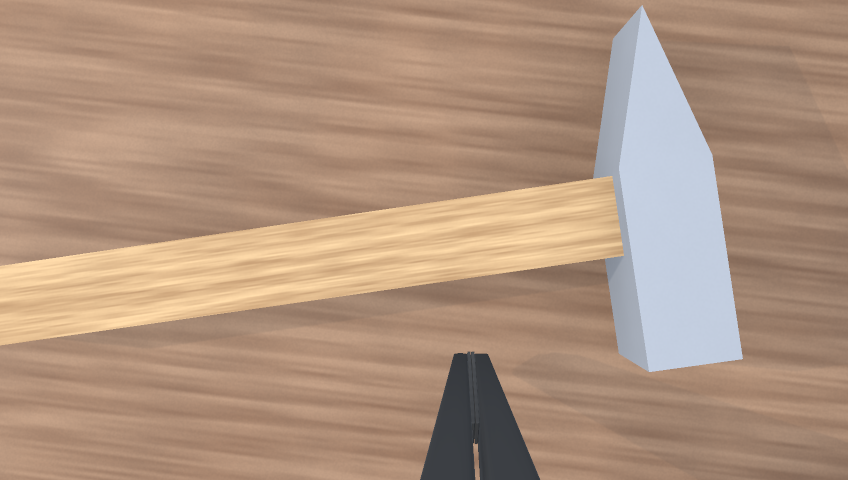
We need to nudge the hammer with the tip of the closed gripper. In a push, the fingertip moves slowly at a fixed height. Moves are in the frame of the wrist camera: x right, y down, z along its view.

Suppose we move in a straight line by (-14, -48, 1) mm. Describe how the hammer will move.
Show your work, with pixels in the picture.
The push goes from (470, 361) to (423, 200).
In the picture, it goes mostly up.
The center of mass is at (614, 226).
The push's line passes left of the center of mass.
Pushing up, left of the center of mass, turns it clockwise.
Answer: It slides, and turns clockwise by about 25° (seen from above).
